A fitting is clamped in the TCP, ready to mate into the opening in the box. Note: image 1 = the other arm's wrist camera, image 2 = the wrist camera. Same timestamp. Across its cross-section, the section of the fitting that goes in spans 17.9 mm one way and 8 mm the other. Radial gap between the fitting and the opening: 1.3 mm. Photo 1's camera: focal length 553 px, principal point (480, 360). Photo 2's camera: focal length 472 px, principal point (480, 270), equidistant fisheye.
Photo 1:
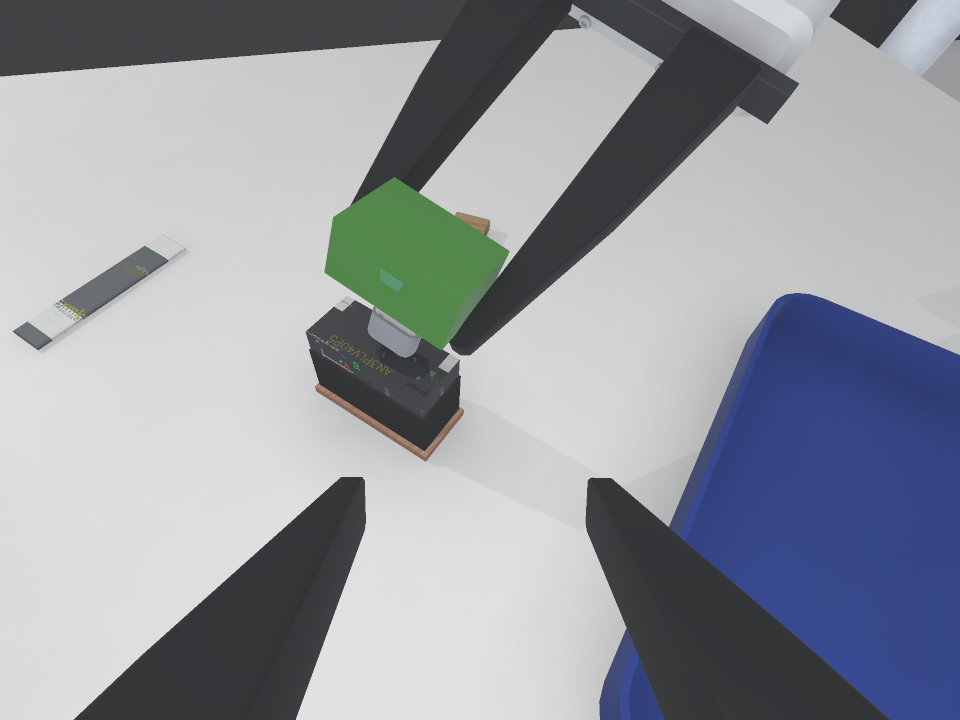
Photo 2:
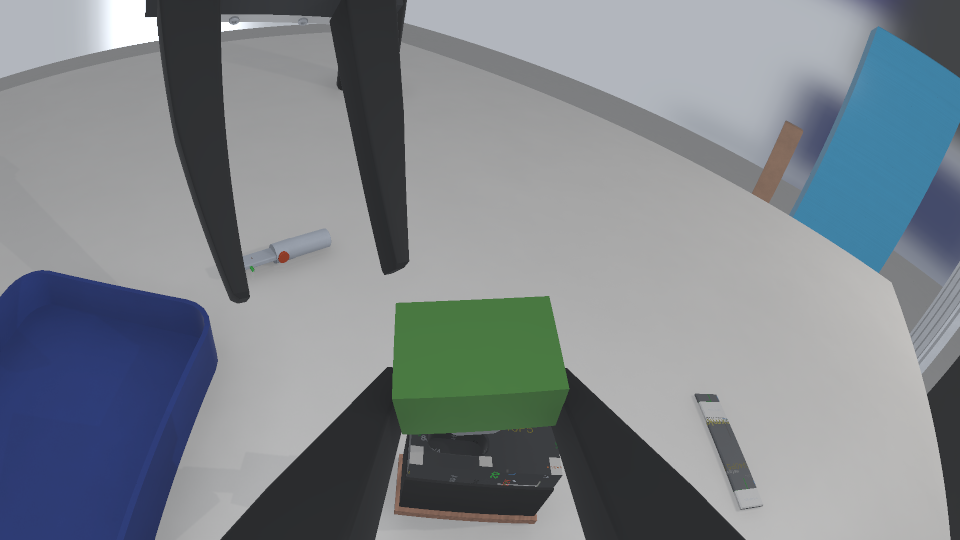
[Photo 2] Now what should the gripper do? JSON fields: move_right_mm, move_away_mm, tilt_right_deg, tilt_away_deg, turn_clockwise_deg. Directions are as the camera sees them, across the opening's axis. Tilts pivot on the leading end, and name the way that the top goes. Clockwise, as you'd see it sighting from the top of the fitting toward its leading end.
{"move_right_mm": -3.3, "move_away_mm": -2.2, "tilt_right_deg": 8, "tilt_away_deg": 13, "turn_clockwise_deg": 4}

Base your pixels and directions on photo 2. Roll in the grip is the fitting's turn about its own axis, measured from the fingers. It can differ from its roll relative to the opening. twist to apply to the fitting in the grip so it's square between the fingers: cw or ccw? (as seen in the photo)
cw

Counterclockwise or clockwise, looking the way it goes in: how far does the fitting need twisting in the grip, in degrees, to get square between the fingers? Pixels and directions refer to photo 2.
clockwise, 3.9 degrees

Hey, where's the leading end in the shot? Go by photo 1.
(391, 339)

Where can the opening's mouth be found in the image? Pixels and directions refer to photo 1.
(404, 358)

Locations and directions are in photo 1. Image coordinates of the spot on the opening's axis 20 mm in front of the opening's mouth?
(401, 321)

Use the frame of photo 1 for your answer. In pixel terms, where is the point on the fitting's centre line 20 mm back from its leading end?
(404, 300)

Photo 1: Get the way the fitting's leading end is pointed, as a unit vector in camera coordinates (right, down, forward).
[-0.32, 0.59, 0.74]

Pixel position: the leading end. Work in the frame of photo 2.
(474, 424)

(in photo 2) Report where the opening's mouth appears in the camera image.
(458, 440)

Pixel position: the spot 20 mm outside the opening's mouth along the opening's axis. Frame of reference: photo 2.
(470, 406)

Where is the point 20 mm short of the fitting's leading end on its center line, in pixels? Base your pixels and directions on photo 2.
(475, 395)

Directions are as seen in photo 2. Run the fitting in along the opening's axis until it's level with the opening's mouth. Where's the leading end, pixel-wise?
(469, 438)

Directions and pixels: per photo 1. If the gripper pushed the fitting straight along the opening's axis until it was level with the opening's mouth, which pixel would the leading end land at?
(393, 356)

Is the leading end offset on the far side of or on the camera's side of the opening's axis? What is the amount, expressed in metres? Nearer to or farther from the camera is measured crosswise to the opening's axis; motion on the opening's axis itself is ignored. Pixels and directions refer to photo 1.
0.002 m to the far side

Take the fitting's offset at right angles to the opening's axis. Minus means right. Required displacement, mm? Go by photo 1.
-4 mm
